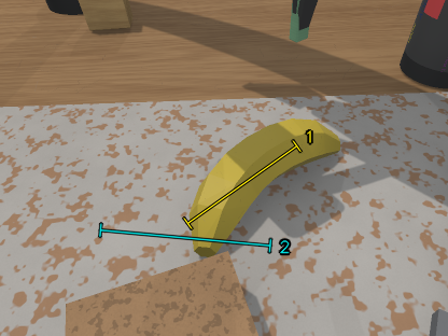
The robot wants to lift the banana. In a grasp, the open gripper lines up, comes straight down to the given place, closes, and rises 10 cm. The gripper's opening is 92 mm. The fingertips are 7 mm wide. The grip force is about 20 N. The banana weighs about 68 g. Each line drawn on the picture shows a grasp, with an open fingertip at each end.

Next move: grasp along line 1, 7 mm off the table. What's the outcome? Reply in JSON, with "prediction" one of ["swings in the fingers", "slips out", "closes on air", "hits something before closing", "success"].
{"prediction": "hits something before closing"}
